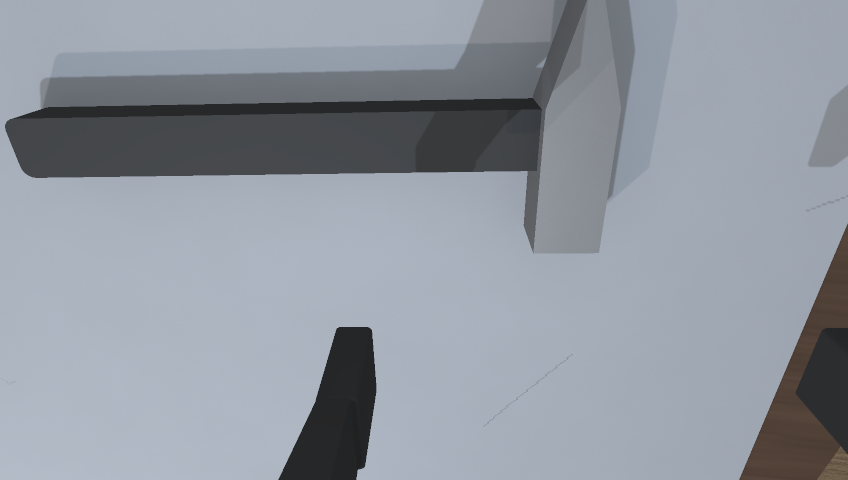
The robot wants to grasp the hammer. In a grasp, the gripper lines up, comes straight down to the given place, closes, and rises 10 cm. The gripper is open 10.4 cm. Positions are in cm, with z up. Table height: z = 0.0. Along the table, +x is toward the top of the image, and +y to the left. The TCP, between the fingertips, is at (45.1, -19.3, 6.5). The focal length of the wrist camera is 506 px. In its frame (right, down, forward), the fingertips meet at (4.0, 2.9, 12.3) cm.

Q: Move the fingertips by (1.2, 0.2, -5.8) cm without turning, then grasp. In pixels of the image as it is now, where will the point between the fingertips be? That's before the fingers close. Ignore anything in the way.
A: (540, 215)

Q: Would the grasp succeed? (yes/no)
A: yes

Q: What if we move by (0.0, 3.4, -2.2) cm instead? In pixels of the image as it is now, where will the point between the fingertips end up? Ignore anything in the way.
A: (447, 306)

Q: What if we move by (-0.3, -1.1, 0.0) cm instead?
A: (630, 371)

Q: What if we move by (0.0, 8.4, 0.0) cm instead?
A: (247, 355)
